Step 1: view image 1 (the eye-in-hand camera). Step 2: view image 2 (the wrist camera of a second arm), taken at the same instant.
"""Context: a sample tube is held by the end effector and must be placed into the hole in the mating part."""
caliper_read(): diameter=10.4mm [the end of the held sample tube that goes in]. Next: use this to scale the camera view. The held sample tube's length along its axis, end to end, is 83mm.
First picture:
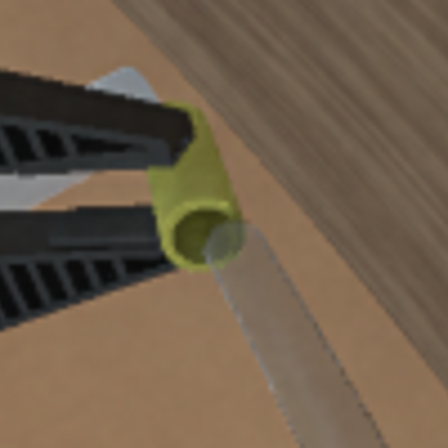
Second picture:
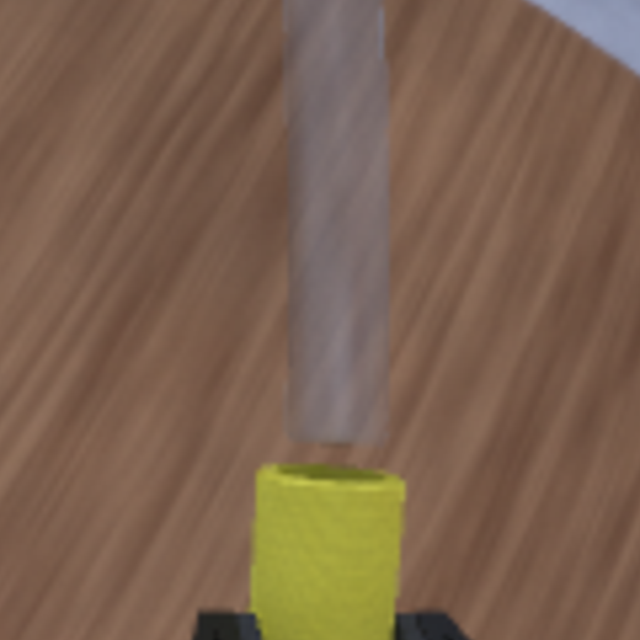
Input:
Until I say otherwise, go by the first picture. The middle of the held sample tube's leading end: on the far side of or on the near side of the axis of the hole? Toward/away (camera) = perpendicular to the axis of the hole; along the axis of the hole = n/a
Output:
far side
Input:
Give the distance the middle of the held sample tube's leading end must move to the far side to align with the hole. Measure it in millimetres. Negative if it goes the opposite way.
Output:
-2
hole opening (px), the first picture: (204,236)
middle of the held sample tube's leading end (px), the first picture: (233,245)
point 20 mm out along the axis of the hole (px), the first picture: (222,300)
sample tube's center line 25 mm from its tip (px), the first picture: (278,325)
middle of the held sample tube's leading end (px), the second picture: (336,444)
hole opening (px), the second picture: (331,473)
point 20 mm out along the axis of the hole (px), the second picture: (339,267)
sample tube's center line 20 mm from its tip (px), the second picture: (338,246)
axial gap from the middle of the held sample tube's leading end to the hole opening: 2 mm
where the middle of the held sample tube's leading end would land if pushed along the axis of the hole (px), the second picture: (334,468)
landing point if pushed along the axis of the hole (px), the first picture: (230,238)
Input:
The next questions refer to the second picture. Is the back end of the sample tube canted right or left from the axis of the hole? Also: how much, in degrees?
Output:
1° left
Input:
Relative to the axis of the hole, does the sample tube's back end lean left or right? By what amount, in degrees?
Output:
1° left
